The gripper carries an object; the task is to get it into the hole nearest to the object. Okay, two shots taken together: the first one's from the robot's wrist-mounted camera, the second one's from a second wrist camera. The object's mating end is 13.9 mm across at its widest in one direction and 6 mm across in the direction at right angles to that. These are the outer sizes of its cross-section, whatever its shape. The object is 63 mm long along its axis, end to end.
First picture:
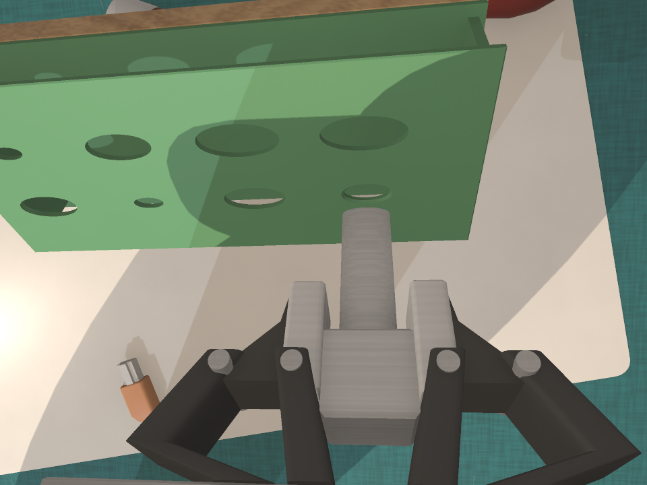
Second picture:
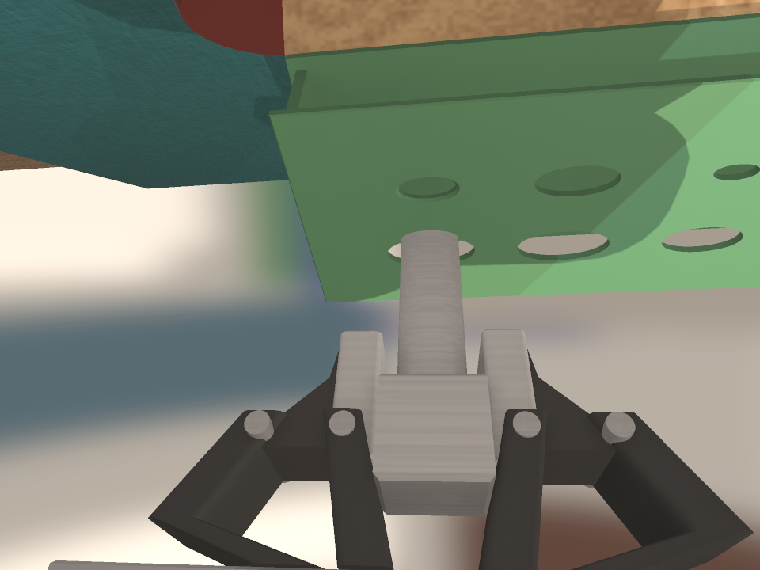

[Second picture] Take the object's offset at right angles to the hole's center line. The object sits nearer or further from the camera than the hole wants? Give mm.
Further, 4.2 mm.
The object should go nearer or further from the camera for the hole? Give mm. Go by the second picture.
Nearer, 4.2 mm.
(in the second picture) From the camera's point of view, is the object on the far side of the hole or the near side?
The far side
